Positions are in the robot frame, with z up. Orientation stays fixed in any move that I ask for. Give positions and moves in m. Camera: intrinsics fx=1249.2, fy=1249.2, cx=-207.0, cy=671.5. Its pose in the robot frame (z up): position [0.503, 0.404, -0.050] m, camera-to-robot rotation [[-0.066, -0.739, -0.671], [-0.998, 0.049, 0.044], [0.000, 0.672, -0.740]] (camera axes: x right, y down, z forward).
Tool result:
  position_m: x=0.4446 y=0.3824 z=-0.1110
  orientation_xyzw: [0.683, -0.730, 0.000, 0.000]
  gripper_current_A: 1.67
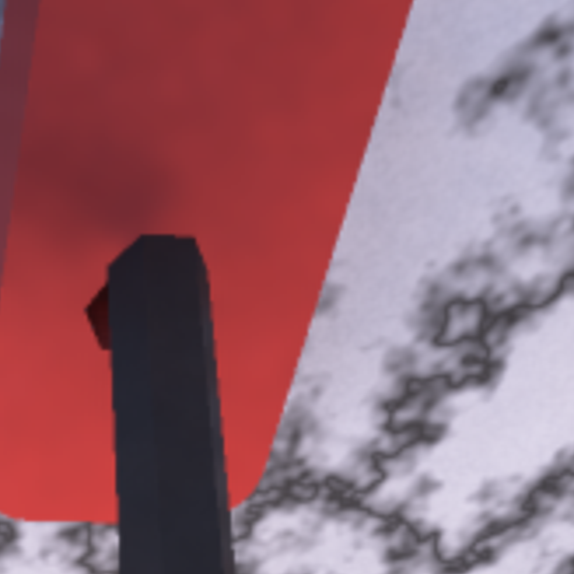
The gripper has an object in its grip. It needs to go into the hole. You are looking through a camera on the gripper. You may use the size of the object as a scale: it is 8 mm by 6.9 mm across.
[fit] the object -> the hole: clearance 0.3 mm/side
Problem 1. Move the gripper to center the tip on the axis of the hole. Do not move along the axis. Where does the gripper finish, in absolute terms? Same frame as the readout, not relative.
x=0.4373 y=0.3821 z=-0.1110
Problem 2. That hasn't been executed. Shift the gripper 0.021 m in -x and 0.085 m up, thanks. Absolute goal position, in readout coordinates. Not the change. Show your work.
Now at x=0.4446 y=0.3824 z=-0.1110
Move by x=-0.0210 y=0.0000 z=0.0850
x: 0.4446 - 0.0210 = 0.4236
y: 0.3824 + 0.0000 = 0.3824
z: -0.1110 + 0.0850 = -0.0260
So: x=0.4236 y=0.3824 z=-0.0260
